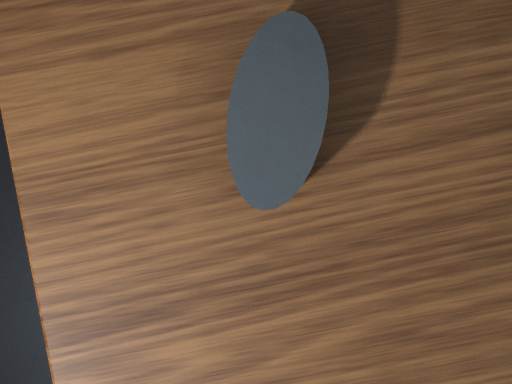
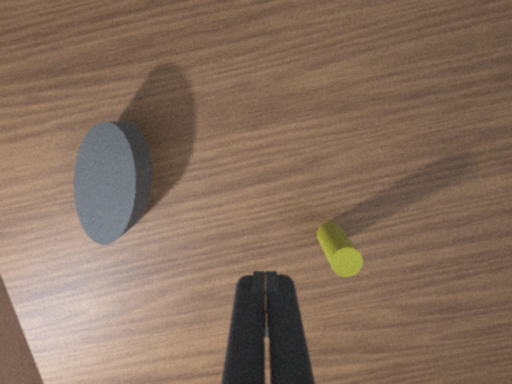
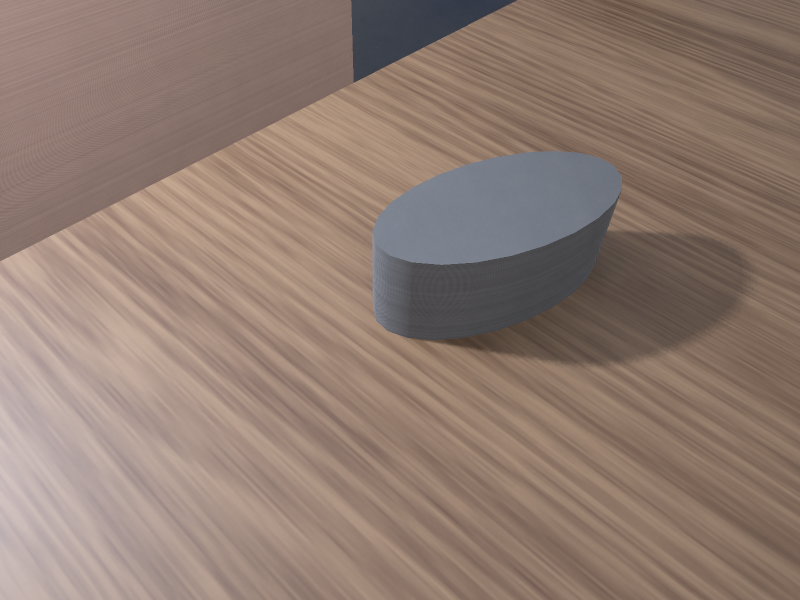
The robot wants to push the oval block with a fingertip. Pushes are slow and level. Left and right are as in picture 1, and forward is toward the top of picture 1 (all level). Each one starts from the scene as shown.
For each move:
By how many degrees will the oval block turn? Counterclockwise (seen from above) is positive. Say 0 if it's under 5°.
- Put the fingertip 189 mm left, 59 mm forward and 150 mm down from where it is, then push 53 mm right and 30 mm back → 0
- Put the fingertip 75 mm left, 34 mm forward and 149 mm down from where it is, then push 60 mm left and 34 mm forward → 40
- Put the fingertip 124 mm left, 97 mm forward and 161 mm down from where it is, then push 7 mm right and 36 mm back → -10
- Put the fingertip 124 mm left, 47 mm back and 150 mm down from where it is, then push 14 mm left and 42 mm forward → -13
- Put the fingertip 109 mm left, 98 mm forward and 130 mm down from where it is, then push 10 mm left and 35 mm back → 0
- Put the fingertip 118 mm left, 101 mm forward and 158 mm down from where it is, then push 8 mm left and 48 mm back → 0
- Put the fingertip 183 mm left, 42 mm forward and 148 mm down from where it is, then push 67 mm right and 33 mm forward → -28
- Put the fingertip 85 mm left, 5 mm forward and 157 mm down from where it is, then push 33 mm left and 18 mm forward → 0
